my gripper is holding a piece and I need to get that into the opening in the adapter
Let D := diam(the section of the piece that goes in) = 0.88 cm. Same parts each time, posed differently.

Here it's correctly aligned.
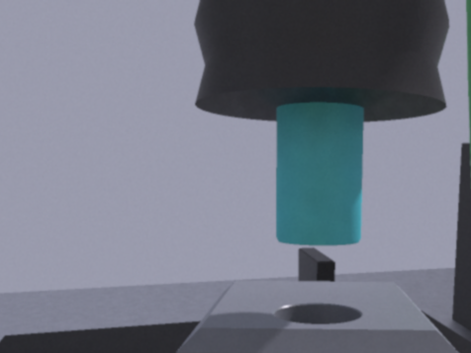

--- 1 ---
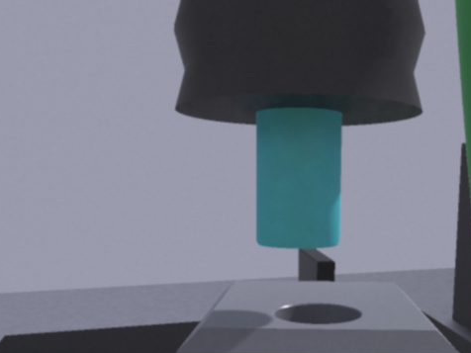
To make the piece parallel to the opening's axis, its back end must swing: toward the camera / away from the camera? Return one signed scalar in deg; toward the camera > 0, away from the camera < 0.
0
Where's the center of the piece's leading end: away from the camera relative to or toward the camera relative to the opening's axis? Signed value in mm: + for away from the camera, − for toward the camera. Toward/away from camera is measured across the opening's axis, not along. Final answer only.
0.7
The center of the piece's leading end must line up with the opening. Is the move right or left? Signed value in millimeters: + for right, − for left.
2.1
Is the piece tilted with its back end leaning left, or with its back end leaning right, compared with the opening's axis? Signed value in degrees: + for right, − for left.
0

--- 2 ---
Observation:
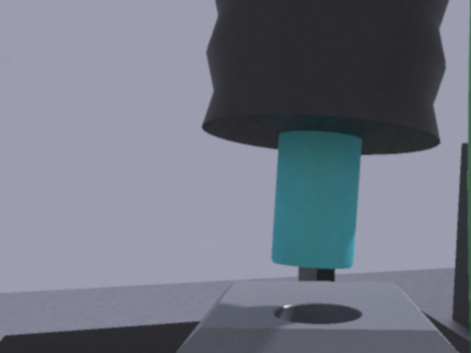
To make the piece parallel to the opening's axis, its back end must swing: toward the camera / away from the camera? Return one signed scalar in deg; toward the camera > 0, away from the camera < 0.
4
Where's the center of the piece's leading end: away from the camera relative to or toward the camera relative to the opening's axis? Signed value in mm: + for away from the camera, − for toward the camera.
1.5
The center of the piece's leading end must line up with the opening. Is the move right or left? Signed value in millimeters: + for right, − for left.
0.6
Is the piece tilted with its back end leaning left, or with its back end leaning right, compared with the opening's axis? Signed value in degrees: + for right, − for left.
3

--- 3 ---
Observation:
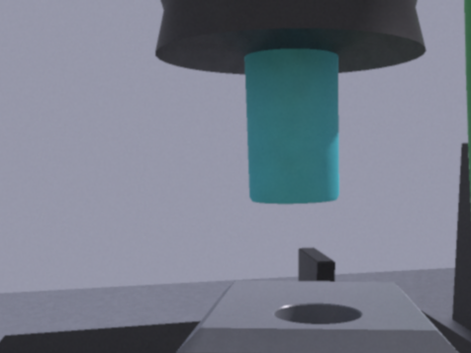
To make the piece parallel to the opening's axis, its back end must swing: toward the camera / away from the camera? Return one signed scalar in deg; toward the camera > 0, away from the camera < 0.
-4
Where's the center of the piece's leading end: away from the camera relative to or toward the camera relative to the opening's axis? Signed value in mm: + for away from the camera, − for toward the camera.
-2.5
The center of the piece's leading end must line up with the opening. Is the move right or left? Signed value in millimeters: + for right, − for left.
2.5
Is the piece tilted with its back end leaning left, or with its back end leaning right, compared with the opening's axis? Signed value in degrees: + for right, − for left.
-2

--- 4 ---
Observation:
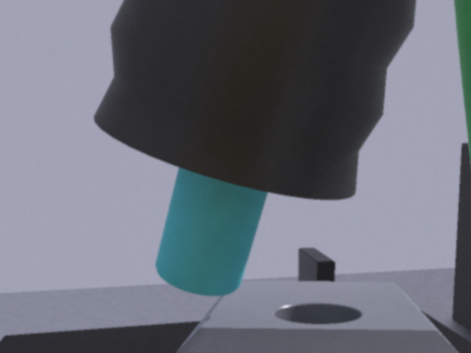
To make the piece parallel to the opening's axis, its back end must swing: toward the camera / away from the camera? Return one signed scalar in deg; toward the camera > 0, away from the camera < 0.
-14
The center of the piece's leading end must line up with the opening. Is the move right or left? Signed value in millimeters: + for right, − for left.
12.4
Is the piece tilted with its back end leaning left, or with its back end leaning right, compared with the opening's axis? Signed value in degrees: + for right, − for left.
16

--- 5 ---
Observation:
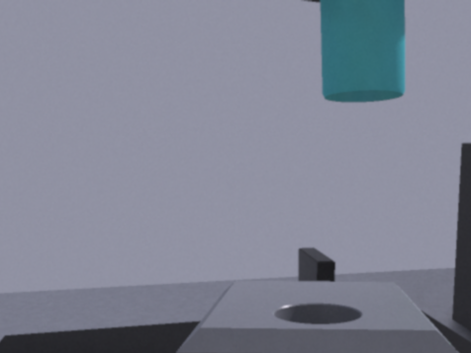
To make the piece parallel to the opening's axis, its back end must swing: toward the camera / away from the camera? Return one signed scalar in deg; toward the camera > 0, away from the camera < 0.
-1
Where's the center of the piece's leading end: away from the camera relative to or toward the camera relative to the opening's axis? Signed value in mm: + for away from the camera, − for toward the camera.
3.6
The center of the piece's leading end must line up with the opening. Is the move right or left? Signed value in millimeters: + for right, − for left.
-4.5
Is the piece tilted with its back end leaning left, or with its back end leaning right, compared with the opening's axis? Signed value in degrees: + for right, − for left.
-2

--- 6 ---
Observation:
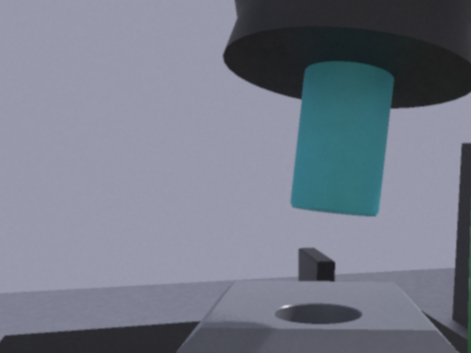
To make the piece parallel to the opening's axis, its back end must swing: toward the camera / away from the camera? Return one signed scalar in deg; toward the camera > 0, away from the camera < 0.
6
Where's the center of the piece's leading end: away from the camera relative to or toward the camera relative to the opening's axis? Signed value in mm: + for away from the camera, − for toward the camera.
-2.1
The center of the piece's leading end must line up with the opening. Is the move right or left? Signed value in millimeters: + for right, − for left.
-1.5
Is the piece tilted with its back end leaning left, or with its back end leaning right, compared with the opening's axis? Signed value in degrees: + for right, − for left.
6

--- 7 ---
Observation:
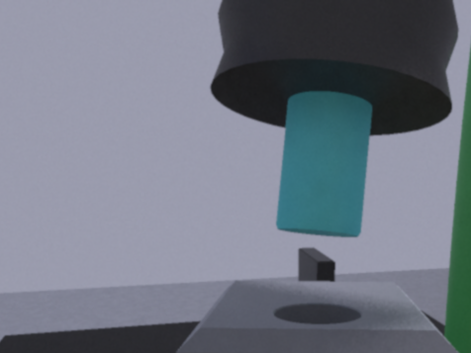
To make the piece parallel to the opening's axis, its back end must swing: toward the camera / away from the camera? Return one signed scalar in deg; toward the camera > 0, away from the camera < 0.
9
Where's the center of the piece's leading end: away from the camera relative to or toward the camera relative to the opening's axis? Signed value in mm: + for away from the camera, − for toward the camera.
0.0
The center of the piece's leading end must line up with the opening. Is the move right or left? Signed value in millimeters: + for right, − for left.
0.1
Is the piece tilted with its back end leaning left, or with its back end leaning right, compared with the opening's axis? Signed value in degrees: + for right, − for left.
5
